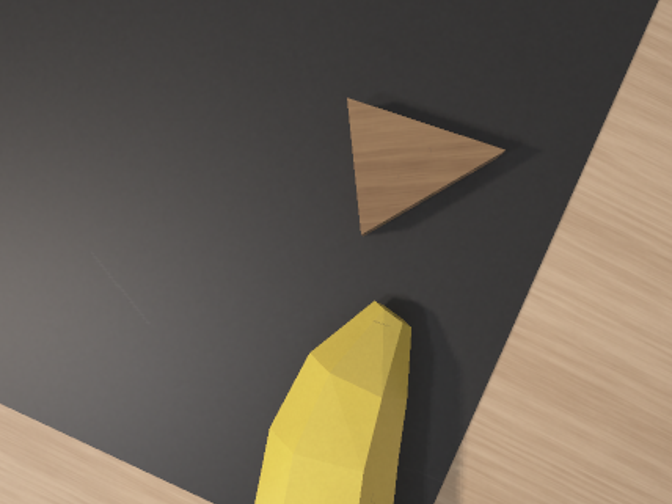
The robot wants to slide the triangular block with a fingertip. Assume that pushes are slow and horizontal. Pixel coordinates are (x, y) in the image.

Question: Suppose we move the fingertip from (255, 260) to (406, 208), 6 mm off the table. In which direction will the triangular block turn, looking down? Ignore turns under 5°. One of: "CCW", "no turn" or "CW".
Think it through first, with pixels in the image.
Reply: In the image, it goes mostly right.
The center of mass is at (404, 164).
The push's line passes below the center of mass.
Pushing right, below the center of mass, turns it counterclockwise.
Answer: CCW
